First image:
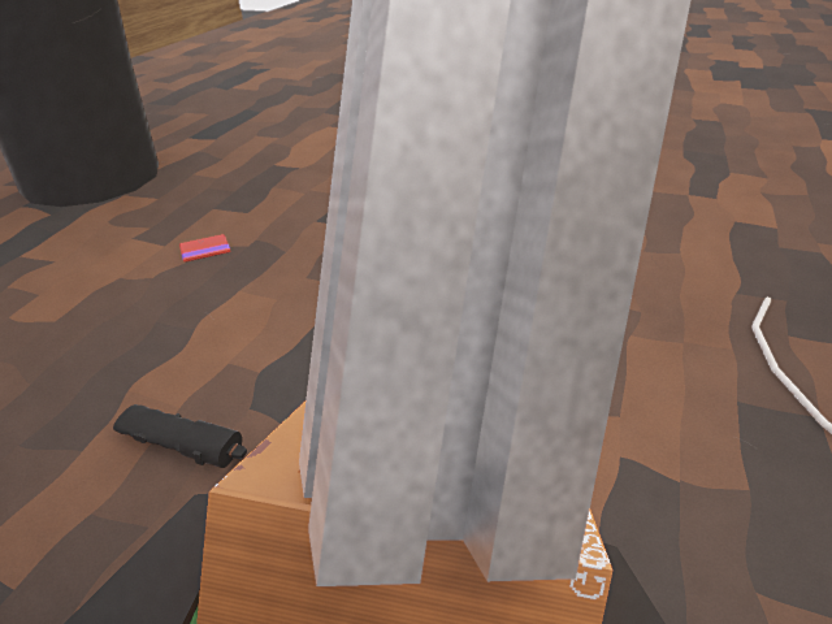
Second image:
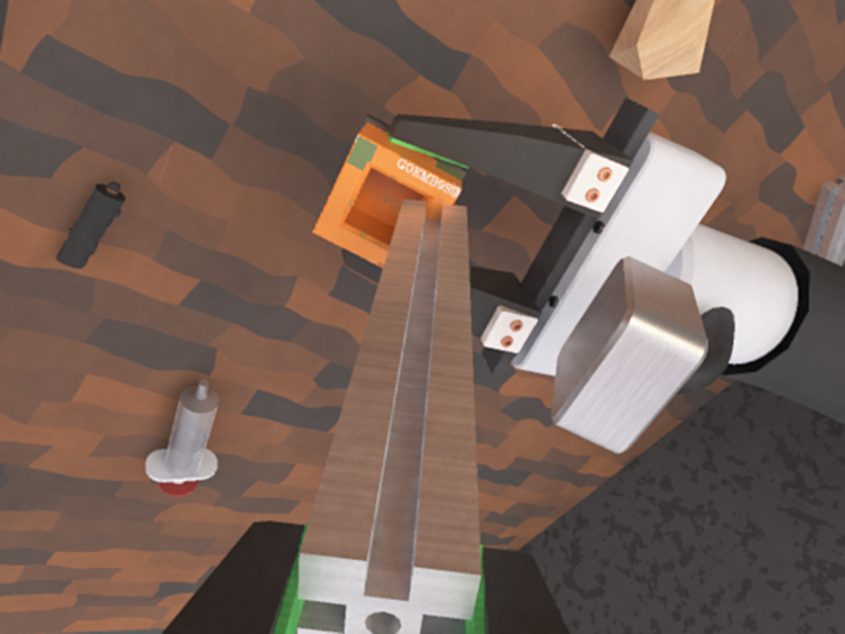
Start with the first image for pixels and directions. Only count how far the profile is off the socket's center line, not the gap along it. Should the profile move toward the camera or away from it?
away
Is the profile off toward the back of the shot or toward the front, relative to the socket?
Toward the front
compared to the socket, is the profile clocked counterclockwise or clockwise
counterclockwise
